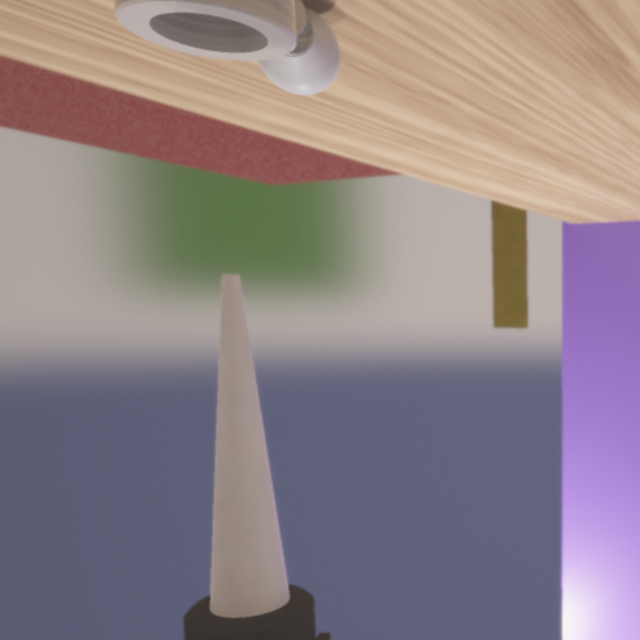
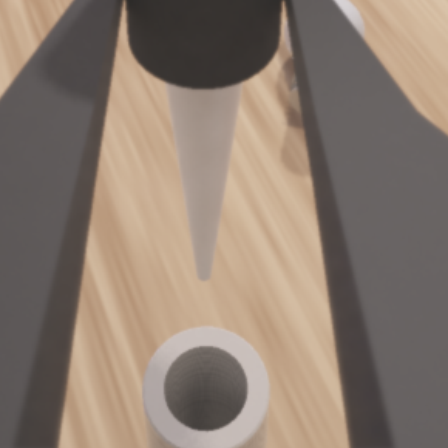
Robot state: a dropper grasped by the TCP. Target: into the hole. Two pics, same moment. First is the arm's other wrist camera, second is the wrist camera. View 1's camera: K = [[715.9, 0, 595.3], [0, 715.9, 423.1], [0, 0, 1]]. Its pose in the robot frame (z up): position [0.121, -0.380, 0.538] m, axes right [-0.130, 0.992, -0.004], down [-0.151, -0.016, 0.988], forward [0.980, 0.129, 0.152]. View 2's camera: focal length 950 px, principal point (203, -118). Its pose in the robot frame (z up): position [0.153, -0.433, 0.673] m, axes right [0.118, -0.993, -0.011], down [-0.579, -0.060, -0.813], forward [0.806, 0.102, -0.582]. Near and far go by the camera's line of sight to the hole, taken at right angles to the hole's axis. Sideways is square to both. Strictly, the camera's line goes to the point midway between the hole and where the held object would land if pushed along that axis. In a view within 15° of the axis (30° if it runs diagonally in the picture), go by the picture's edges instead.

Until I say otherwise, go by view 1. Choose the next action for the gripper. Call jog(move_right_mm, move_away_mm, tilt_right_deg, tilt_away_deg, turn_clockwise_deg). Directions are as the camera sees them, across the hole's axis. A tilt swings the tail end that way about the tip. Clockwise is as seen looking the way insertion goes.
jog(-0.4, -0.8, 1, 0, 0)
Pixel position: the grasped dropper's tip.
(230, 274)
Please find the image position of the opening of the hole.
(210, 34)
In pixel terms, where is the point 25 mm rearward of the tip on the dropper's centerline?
(240, 434)
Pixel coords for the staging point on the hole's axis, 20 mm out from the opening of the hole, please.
(221, 176)
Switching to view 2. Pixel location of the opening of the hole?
(205, 387)
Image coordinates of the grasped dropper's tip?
(203, 274)
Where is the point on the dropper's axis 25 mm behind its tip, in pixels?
(203, 176)
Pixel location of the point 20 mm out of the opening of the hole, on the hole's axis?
(204, 327)
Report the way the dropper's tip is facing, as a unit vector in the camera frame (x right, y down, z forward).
[0.00, 0.81, 0.58]
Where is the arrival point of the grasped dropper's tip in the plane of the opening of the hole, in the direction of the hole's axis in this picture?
(205, 382)
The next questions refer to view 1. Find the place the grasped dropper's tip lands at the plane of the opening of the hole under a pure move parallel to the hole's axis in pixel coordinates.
(213, 36)
